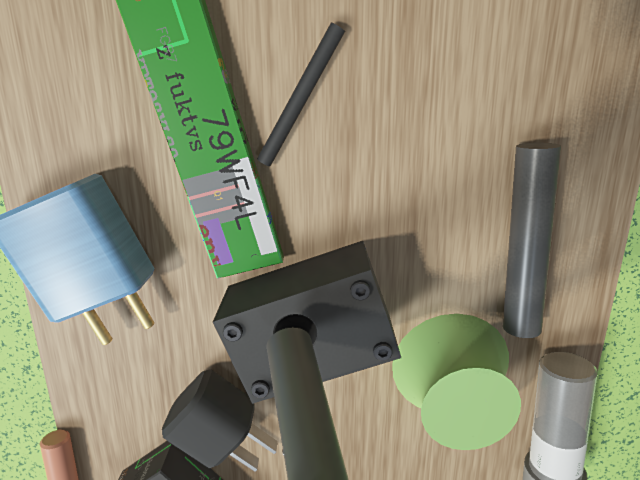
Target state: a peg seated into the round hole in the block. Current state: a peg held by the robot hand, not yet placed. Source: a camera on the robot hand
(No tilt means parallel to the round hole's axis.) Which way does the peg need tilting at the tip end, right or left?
Right
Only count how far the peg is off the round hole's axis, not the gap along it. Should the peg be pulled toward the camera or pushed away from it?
pushed
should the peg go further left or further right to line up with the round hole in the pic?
further right
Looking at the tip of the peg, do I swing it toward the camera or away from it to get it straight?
Away
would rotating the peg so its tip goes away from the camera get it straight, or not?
yes
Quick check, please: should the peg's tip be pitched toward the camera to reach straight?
No
